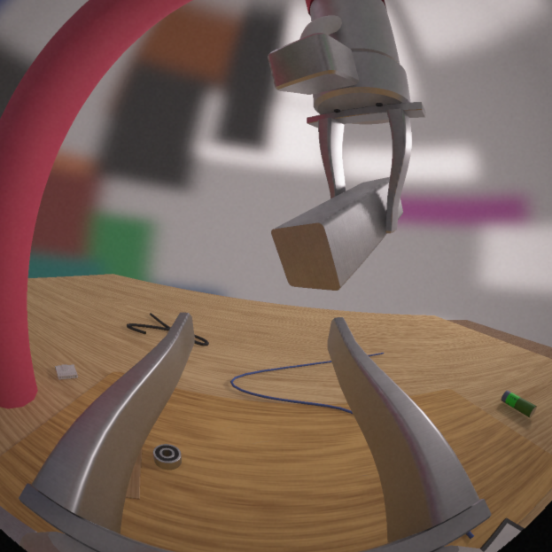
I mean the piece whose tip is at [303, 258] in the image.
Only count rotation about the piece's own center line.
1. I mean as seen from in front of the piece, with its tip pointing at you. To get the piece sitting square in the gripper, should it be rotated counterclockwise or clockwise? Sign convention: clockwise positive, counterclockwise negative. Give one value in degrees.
12
